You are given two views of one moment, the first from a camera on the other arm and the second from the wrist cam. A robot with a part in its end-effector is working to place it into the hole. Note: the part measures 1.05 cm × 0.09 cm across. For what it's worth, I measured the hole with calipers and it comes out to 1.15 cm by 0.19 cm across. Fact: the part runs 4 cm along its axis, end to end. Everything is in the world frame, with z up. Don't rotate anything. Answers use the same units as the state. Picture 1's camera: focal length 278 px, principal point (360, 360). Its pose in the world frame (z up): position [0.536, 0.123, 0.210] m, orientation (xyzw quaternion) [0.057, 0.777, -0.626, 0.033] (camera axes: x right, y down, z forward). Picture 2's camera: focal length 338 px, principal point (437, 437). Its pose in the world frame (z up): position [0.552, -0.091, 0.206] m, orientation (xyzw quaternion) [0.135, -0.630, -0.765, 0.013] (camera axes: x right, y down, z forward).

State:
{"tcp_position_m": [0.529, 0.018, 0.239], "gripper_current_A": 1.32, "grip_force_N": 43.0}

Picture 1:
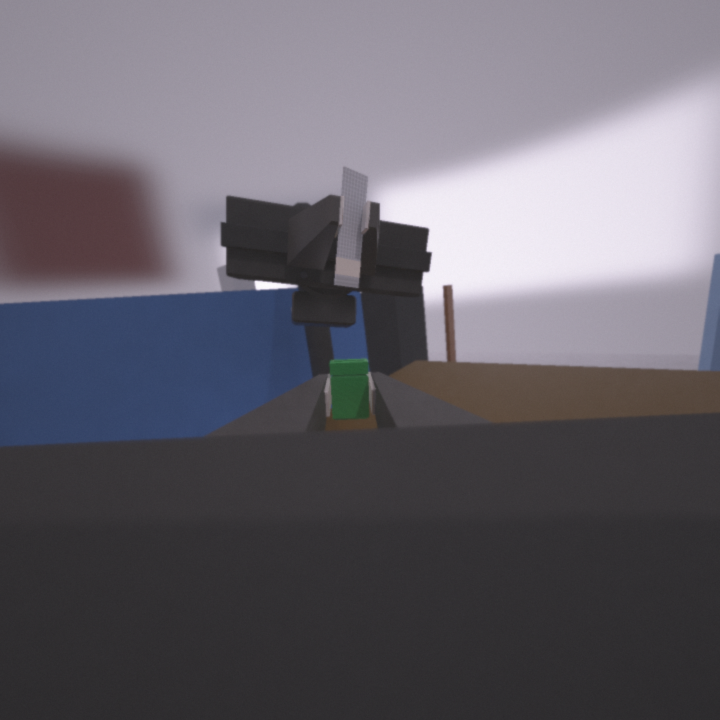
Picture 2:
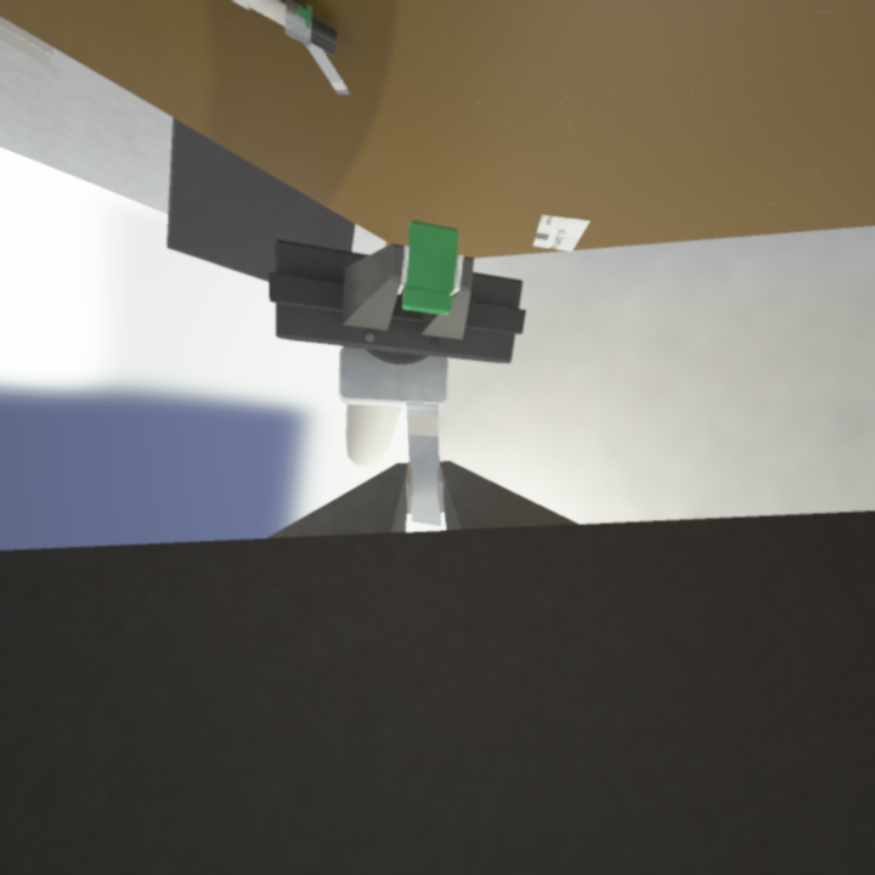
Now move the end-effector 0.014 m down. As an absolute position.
[0.529, 0.018, 0.225]
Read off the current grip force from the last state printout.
43.0 N
